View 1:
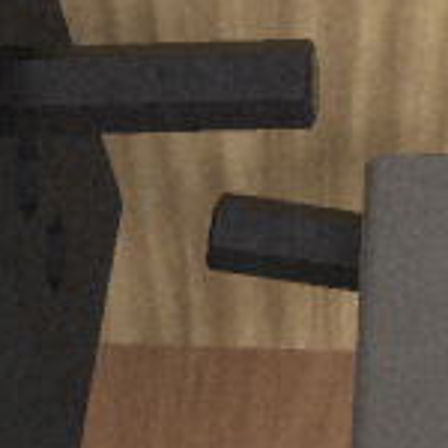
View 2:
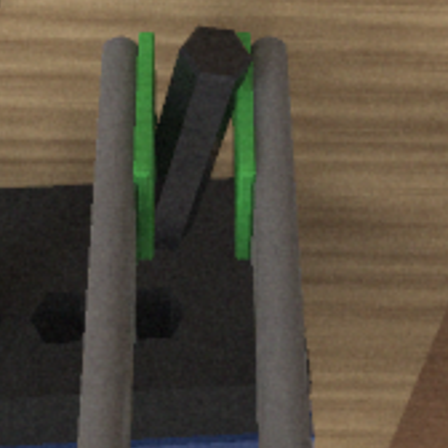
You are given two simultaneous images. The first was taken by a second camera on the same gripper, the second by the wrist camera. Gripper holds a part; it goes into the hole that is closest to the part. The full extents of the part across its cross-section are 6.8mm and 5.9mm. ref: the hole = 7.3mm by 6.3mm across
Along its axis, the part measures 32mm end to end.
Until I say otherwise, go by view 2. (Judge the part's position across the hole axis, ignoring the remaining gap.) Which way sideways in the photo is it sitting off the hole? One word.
right
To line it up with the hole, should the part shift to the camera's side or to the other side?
the camera's side
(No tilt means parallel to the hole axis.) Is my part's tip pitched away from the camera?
Yes.
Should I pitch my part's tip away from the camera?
No.
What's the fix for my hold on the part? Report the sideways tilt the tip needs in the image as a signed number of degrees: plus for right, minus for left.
10°
